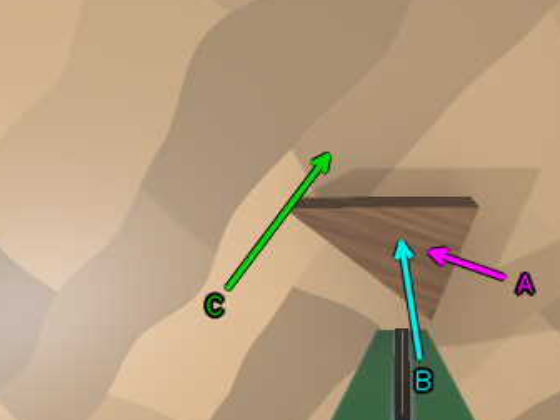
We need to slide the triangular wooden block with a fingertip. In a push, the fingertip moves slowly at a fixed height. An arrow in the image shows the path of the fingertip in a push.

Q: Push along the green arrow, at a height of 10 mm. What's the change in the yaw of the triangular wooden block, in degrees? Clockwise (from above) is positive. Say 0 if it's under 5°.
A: 41

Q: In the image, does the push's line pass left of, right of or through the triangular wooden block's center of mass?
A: Left of it

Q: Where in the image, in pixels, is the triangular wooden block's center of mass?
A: [399, 240]

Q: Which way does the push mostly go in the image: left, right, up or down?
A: up

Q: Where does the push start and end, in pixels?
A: From [228, 287] to [327, 156]
